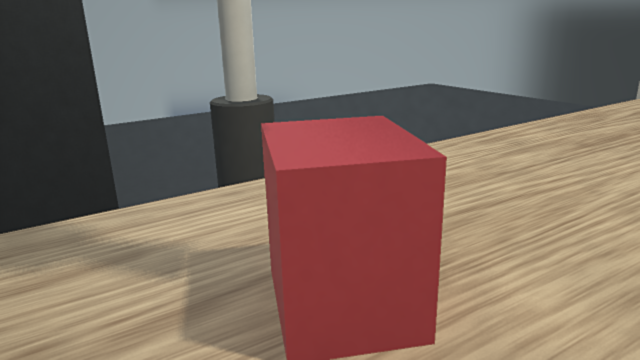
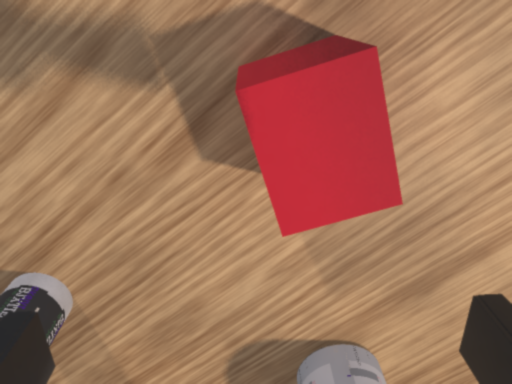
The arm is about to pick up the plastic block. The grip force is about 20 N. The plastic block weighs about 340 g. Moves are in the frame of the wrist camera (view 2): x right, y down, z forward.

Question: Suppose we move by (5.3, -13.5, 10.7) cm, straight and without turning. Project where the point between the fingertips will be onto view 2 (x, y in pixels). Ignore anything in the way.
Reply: (357, 0)

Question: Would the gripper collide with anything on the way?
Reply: No

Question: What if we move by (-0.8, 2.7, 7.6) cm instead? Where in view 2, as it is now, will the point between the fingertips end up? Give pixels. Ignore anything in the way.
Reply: (237, 330)
